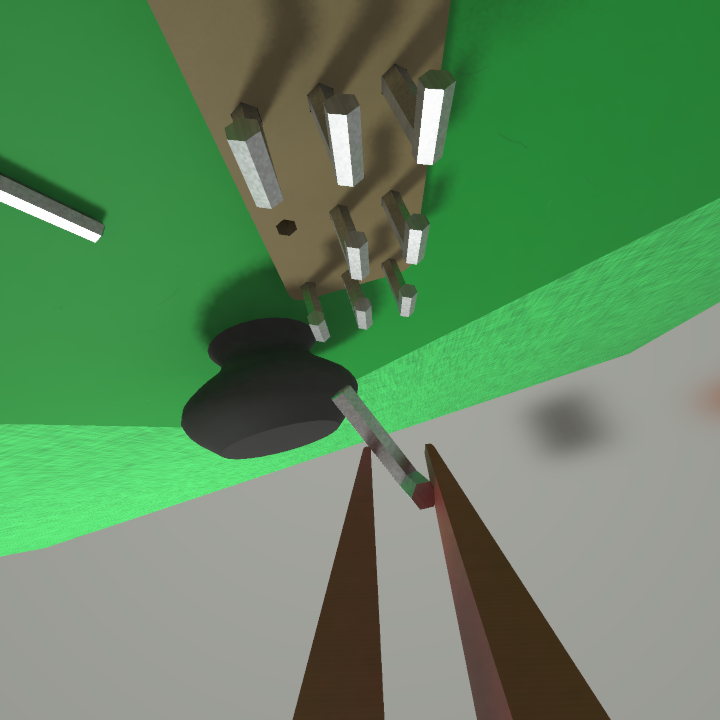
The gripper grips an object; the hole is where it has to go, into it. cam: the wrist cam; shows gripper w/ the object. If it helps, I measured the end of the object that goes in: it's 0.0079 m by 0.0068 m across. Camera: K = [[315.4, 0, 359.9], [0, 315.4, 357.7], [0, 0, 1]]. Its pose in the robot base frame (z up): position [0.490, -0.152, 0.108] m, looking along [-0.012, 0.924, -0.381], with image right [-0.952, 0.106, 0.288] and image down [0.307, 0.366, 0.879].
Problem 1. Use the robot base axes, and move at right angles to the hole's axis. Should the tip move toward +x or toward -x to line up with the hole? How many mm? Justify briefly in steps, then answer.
Move to the right ≈ -2.3 mm, along [-1.00, 0.10, 0.00]
Move further from the camera ≈ -1.1 mm, along [0.10, 1.00, 0.00]
x: -2.3 × -1.0 + -1.1 × 0.1 = 2.2 mm
=> +x, 2.2 mm

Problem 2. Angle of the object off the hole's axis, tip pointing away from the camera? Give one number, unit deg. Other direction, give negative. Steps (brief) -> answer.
If it were straight, the object would be seen about 72° from end-on
It's seen about 95° from end-on
Its back end leans 95 - 72 = 23° further from the camera, so its tip points nearer to the camera
=> -23

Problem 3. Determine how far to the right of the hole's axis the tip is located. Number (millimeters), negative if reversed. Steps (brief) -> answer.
Tip at [339, 391], hole at [286, 227]
Gap along the axis ≈ 68.2 mm
Pushed straight in, it lands at [293, 228]
Its miss has a component of 6.2 px to the right
Scale that way ≈ 2.63 px/mm
Offset = 6.2 / 2.63 = 2.4 mm
=> 2.4

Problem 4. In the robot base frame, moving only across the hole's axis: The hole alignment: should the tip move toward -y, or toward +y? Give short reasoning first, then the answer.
Move to the right ≈ -2.3 mm, along [-1.00, 0.10, 0.00]
Move further from the camera ≈ -1.1 mm, along [0.10, 1.00, 0.00]
y: -2.3 × 0.1 + -1.1 × 1.0 = -1.3 mm
=> -y

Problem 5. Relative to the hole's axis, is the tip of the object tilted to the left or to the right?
left

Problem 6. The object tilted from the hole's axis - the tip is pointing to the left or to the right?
left

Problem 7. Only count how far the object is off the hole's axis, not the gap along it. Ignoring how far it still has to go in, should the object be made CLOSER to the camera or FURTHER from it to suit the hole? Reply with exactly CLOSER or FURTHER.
CLOSER

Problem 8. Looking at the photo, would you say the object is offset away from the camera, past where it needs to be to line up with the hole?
Yes

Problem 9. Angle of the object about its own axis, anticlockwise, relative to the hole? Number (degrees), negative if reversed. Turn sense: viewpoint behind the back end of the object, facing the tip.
-3

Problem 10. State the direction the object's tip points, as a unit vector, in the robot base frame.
[0.34, -0.40, -0.85]

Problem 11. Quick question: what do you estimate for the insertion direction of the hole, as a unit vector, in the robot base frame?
[0.00, 0.00, -1.00]

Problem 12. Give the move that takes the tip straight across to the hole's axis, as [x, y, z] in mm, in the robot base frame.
[2.2, -1.3, 0.0]
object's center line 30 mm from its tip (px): [399, 467]
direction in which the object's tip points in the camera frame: [-0.61, -0.79, -0.05]
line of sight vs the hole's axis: 43°
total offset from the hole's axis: 2.6 mm
